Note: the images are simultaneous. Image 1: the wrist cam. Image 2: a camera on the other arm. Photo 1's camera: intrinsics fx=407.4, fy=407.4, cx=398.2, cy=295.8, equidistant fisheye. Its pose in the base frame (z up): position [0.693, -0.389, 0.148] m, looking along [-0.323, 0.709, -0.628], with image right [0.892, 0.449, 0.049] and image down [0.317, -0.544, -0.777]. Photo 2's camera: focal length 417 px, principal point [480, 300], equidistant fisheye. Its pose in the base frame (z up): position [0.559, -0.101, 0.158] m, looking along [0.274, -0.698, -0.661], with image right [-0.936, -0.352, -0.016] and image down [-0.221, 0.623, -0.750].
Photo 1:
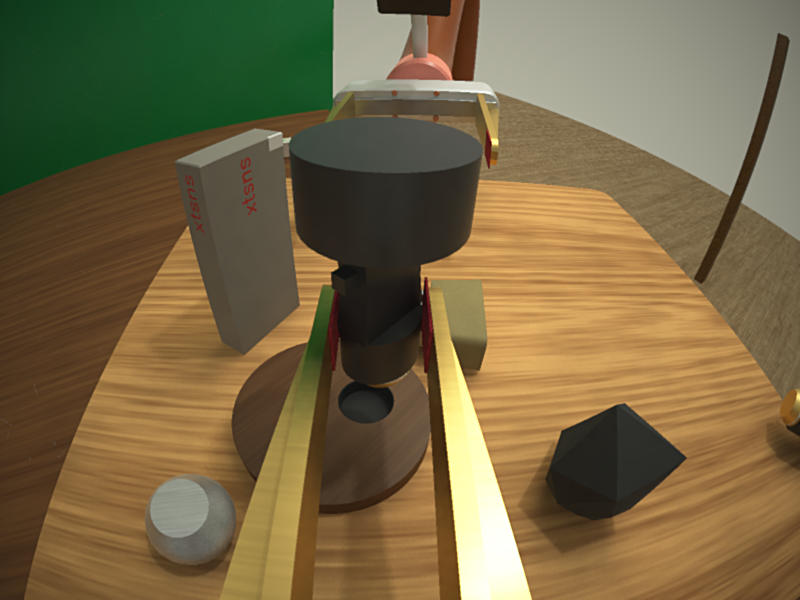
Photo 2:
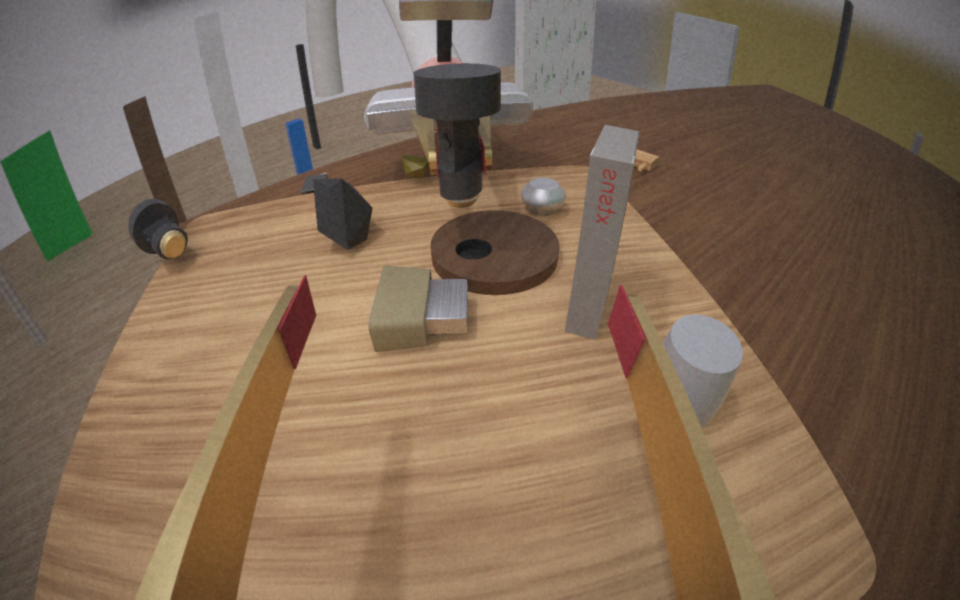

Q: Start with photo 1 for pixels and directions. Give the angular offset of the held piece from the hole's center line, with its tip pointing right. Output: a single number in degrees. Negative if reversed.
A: 0
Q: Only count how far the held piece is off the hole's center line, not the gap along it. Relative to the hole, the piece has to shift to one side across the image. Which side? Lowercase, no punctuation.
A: left
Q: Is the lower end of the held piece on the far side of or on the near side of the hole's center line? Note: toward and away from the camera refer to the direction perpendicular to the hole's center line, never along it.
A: Near side
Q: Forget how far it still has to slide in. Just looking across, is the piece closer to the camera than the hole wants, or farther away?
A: closer
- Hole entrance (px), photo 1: [365, 400]
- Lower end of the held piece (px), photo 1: [380, 369]
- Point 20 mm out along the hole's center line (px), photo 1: [365, 369]
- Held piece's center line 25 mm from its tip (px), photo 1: [381, 315]
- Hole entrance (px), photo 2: [473, 248]
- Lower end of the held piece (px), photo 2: [461, 201]
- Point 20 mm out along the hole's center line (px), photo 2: [472, 221]
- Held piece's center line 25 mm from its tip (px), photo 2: [460, 163]
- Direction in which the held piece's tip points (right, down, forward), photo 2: [0.01, 0.75, 0.67]
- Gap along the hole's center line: 30 mm
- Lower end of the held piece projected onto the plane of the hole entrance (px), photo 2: [463, 242]
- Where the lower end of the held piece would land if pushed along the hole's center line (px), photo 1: [379, 417]
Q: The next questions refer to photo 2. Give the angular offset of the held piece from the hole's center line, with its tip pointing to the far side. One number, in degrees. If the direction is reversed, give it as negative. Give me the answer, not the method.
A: 0
